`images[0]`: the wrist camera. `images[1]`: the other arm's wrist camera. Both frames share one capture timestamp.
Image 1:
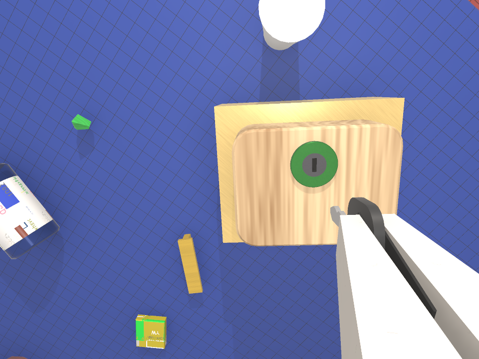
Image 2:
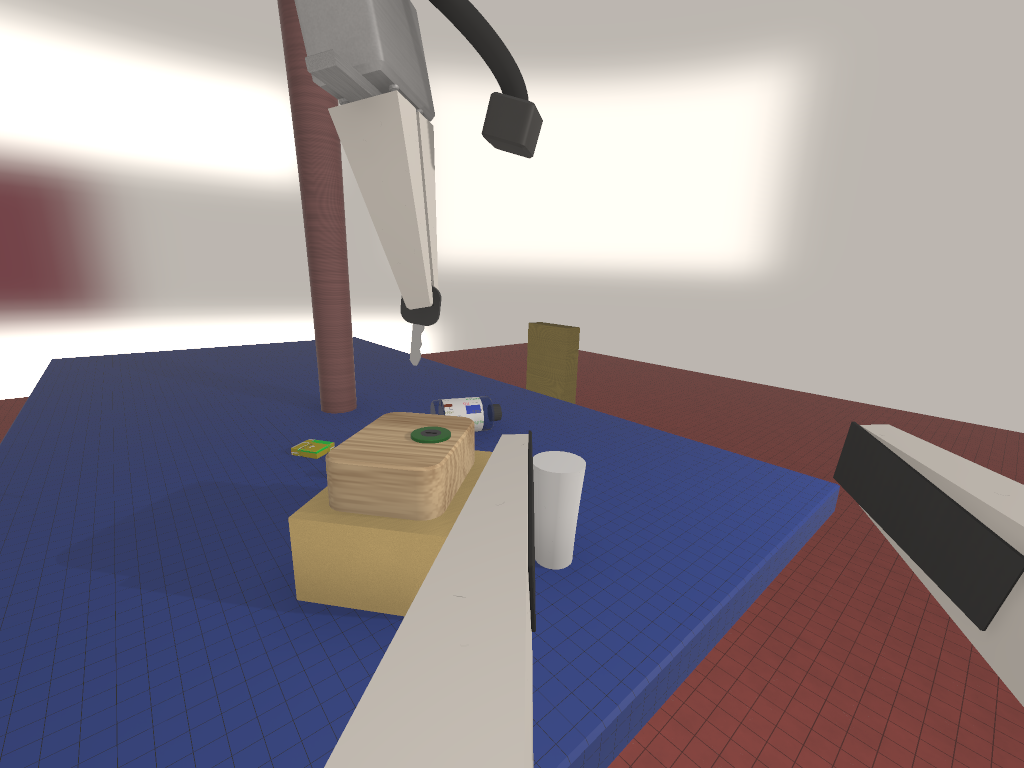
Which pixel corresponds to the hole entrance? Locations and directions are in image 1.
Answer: (314, 165)
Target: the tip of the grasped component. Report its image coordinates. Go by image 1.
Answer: (332, 210)
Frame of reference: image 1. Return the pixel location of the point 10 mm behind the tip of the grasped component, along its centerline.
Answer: (339, 216)
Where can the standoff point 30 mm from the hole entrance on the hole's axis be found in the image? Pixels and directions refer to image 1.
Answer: (326, 179)
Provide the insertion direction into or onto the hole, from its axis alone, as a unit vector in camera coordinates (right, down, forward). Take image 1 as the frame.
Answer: [0.04, -0.27, 0.96]
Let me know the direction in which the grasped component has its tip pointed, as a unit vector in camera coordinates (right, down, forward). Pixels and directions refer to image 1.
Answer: [0.04, -0.15, 0.99]
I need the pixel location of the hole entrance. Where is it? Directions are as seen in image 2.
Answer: (430, 432)
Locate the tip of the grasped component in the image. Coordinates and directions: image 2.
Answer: (415, 365)
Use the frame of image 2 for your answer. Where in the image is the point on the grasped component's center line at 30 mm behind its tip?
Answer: (419, 316)
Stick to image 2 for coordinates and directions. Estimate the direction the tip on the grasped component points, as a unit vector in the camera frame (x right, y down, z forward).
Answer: [-0.15, 0.95, 0.27]
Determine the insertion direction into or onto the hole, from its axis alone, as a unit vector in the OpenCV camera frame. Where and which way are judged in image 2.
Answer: [-0.03, 0.97, 0.24]
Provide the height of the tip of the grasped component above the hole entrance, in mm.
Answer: 43.3 mm
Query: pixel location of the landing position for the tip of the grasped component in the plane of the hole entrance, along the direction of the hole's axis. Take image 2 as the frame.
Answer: (416, 431)
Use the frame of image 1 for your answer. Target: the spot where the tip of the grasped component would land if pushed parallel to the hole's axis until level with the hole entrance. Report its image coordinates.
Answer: (313, 181)
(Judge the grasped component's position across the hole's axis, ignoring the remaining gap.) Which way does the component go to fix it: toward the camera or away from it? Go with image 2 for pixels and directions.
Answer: Toward the camera, 3.6 mm.
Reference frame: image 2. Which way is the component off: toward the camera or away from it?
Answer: Away from the camera, 3.6 mm.
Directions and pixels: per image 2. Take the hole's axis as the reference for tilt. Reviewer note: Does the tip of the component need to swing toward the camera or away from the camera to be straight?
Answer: The tip needs to swing 3° toward the camera.
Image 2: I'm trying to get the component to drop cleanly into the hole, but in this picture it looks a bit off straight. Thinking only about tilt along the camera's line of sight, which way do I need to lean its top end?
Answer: Away from the camera
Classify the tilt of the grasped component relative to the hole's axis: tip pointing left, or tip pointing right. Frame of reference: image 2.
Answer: left
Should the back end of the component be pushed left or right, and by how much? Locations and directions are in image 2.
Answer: Left, 6°
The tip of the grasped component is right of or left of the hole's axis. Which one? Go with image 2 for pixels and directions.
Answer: left
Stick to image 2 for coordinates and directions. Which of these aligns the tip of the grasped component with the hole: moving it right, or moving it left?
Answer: right
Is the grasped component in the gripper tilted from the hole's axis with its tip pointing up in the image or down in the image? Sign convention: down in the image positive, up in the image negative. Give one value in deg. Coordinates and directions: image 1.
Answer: 7
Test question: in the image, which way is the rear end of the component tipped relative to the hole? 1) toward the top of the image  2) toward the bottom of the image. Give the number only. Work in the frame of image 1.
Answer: 1
